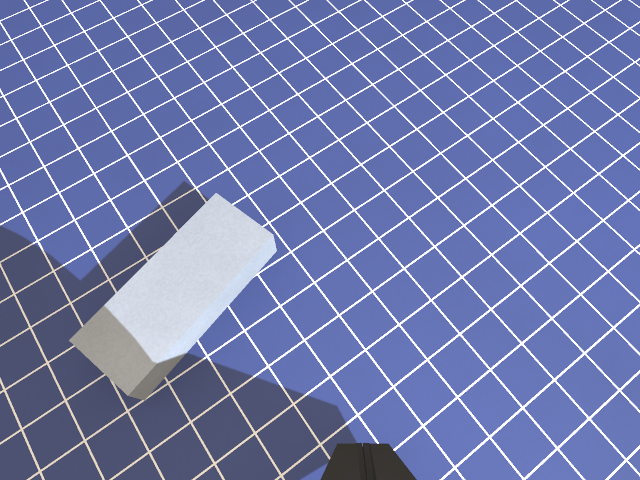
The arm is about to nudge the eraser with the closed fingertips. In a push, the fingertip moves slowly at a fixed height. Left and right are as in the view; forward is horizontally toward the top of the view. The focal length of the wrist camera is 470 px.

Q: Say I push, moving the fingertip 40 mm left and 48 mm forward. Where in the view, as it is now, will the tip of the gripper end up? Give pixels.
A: [212, 262]

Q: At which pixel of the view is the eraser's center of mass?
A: [182, 291]

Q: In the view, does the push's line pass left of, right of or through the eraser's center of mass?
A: Right of it

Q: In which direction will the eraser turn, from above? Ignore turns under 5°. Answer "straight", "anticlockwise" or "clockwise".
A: anticlockwise

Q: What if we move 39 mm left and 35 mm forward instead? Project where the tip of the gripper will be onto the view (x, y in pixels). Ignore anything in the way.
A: [210, 307]
